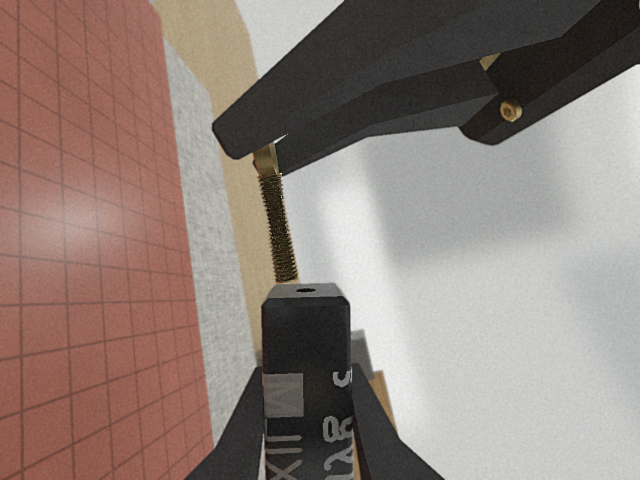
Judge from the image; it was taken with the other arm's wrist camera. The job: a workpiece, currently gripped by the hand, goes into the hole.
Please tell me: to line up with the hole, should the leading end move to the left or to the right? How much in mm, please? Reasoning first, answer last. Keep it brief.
Leading end at (287, 280), hole at (305, 290)
Gap along the axis ≈ 6.6 mm
Pushed straight in, it lands at (288, 313)
Its miss has a component of 17.4 px to the left
Scale that way ≈ 4.22 px/mm
Offset = 17.4 / 4.22 = 4.1 mm
Answer: 4.1 mm right
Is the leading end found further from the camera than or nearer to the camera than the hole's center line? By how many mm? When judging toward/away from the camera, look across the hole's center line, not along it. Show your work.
Leading end at (287, 280), hole at (305, 290)
Gap along the axis ≈ 6.6 mm
Pushed straight in, it lands at (288, 313)
Its miss has a component of 21.9 px nearer to the camera
Scale that way ≈ 0.94 px/mm
Offset = 21.9 / 0.94 = 23.3 mm
Answer: 23.3 mm nearer
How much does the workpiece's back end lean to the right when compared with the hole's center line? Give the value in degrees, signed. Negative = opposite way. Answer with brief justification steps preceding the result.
Leading end at (287, 280)
20 mm back along its center line: (270, 179)
If it were straight, that would be at (285, 179)
The difference has a component of 14.7 px to the left
At about 5.17 px/mm, that's 14.7 / 5.17 = 2.8 mm
Its back end leans asin(2.8 / 20) = 8° that way, so its leading end points to the right
Answer: -8
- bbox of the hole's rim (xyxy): [295, 288, 315, 292]
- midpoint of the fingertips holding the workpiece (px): (243, 161)
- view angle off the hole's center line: 79°
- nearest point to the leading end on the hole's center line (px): (305, 266)
